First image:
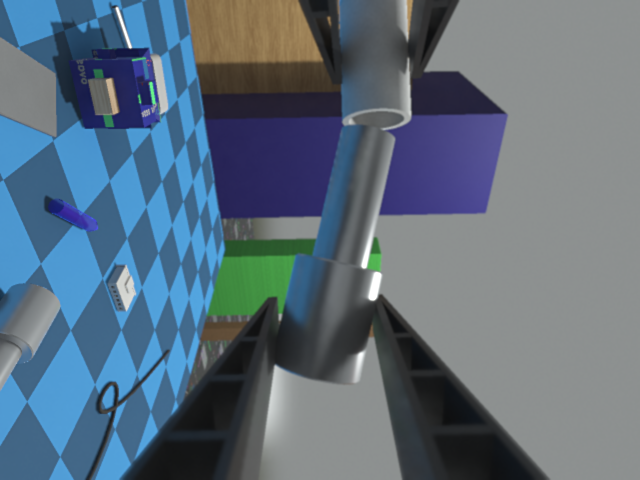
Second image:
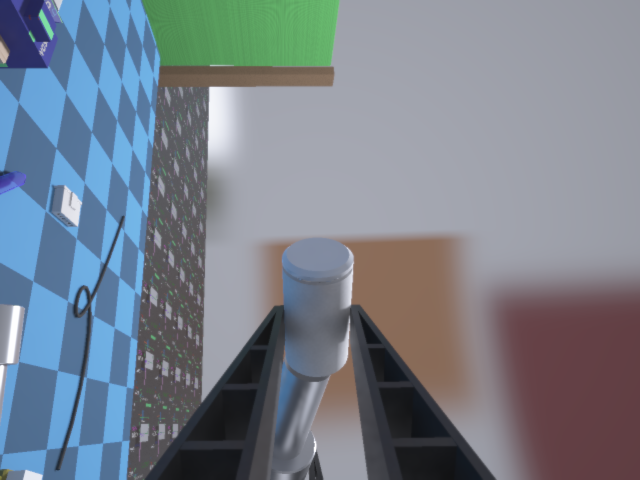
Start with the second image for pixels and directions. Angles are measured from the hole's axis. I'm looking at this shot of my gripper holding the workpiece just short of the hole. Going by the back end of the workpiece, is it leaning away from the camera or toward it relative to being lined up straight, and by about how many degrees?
Toward the camera, 2°
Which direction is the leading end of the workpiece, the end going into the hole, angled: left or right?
right
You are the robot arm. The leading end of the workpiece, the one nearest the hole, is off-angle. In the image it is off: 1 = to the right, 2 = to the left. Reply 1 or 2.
1
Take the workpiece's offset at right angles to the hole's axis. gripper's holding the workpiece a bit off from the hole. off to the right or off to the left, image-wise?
to the left
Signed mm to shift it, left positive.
-2 mm
